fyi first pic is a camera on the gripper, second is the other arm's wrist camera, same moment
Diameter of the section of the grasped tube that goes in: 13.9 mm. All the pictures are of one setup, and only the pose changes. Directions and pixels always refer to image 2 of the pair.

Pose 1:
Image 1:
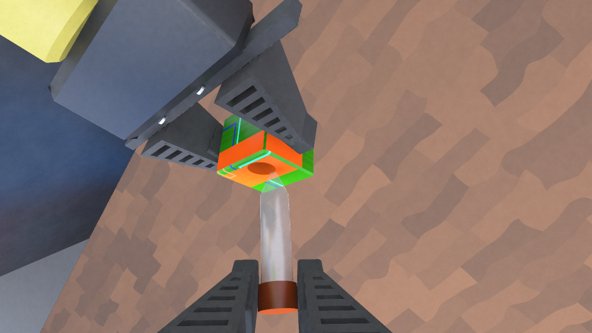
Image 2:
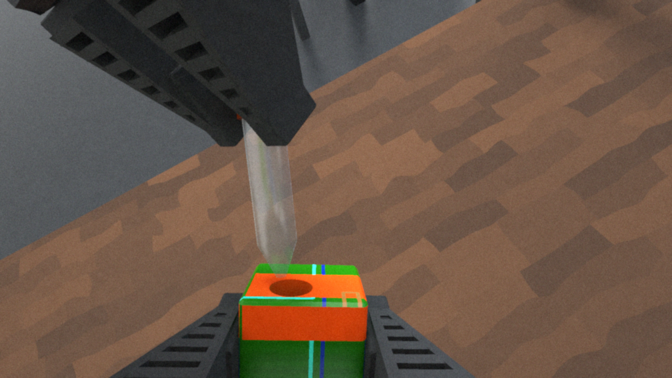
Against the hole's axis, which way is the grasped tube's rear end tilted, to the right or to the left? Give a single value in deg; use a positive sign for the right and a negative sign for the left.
-7
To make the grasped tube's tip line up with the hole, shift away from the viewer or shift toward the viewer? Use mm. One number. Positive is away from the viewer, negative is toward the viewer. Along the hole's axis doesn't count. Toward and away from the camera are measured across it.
-5

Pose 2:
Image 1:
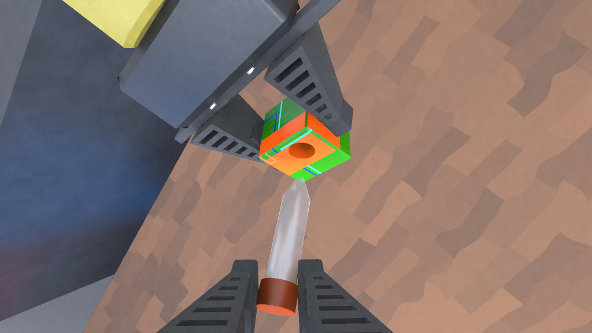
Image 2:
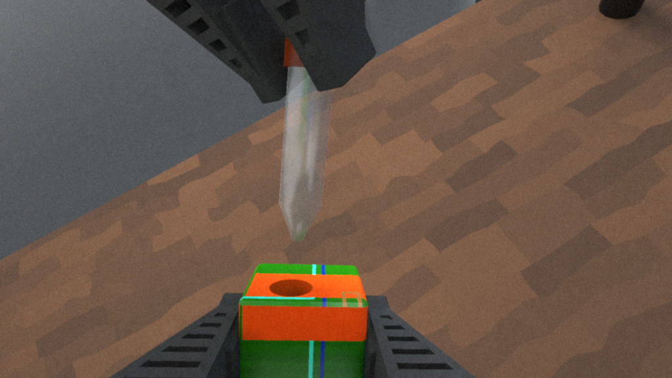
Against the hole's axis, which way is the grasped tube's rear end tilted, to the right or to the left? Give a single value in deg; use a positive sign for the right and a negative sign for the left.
3
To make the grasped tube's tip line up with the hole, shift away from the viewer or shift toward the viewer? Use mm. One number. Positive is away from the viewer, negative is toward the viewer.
-2
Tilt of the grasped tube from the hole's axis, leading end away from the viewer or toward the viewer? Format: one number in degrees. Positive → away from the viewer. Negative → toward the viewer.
6

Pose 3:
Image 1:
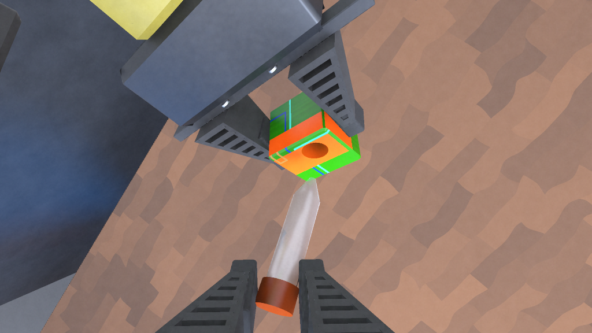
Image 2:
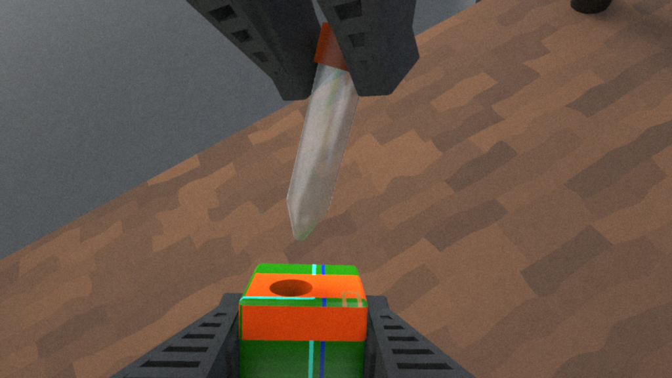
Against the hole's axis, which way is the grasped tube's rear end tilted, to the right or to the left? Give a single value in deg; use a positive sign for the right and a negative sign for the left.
11
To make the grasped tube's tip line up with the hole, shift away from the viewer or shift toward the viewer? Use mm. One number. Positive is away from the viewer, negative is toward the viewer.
1
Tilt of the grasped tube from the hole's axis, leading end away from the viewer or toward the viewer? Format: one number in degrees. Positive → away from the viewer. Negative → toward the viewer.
13

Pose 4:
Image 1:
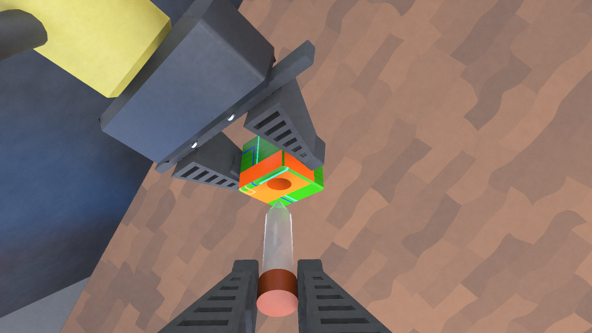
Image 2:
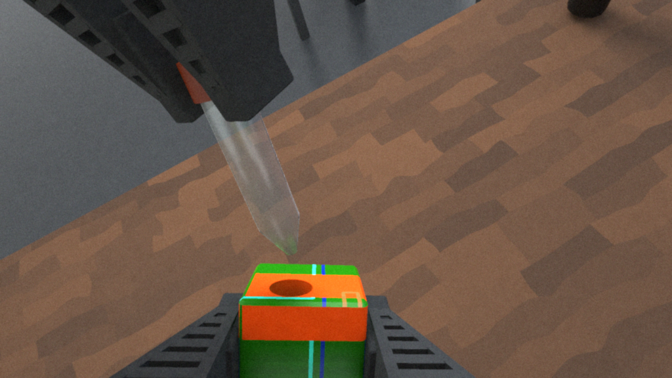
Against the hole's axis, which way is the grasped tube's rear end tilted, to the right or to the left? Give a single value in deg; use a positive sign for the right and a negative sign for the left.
-20
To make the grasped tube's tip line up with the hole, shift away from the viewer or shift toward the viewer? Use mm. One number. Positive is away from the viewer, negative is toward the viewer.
0
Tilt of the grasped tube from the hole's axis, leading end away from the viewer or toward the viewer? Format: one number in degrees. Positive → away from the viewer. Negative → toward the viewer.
18
